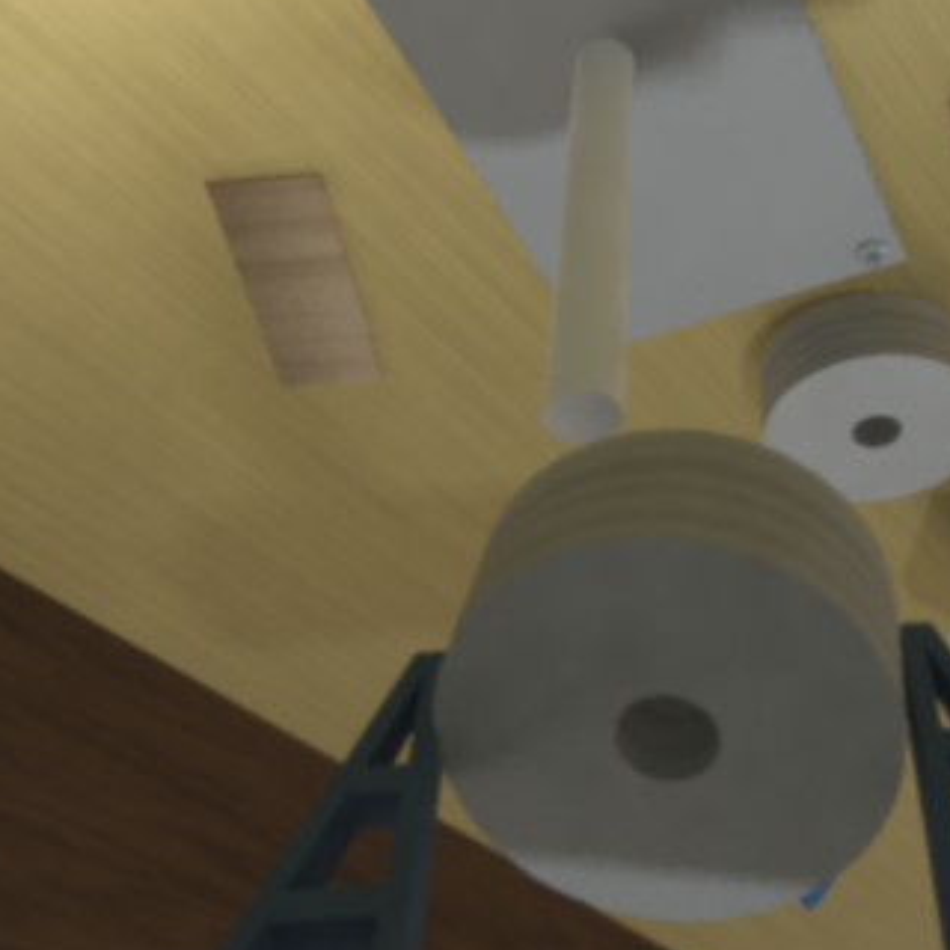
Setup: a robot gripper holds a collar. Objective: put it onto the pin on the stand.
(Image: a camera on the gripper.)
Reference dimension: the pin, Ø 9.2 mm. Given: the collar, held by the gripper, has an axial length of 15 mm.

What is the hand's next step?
Tilt the collar's rear end 8.3° right and 16.5° farther from the camera, pivoting on its leading end. Move the collar 11.5 mm left and 5.3 mm closer to the camera. Then slide it straight on.

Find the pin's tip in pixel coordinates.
x=582, y=417

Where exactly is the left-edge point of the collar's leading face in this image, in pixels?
x=479, y=591

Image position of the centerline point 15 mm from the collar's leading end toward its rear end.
x=667, y=738

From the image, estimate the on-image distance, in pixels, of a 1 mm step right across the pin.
8.8

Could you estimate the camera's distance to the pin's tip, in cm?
14.7 cm

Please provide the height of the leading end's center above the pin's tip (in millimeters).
19.3 mm

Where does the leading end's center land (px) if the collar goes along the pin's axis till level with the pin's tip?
x=682, y=445
